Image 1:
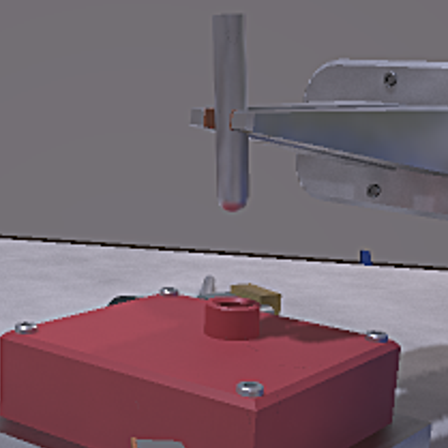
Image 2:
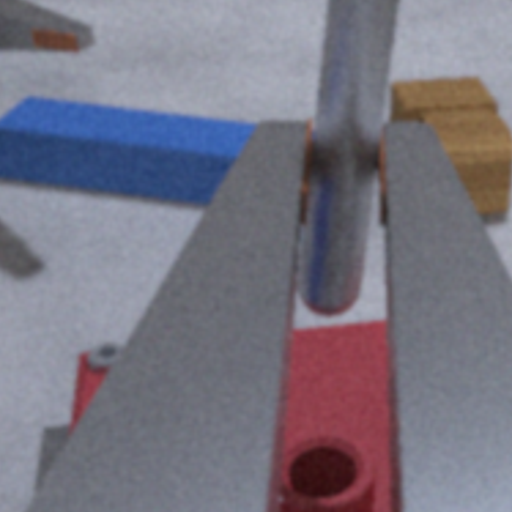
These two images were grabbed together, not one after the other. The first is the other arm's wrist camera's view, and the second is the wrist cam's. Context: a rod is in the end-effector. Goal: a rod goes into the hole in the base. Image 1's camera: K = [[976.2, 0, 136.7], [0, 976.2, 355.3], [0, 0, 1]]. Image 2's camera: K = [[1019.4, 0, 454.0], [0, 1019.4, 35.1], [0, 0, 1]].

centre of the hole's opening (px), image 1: (233, 302)
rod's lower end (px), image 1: (233, 211)
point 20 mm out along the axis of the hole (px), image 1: (237, 234)
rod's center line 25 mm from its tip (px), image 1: (231, 120)
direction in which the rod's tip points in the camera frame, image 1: [0.05, 0.97, 0.25]
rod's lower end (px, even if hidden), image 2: (326, 310)
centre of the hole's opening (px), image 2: (322, 466)
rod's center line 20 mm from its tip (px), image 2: (341, 187)
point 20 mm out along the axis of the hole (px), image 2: (325, 359)
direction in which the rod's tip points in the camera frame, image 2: [-0.14, 0.94, 0.32]
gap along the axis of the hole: 27 mm
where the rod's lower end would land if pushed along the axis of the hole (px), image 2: (323, 454)
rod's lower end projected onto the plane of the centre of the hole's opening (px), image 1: (227, 303)
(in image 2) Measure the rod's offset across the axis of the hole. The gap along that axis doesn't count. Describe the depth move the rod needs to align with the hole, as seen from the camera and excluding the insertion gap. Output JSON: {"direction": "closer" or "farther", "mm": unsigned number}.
{"direction": "closer", "mm": 2}
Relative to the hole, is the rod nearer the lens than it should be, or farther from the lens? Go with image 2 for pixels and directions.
Farther
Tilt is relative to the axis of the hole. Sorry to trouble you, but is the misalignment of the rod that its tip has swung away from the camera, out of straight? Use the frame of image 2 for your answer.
No
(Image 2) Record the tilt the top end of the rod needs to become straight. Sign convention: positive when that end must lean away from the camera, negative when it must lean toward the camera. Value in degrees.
-2°
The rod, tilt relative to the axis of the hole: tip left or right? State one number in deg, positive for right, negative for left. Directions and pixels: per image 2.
-5
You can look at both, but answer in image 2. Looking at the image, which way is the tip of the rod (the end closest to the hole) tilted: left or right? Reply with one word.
left
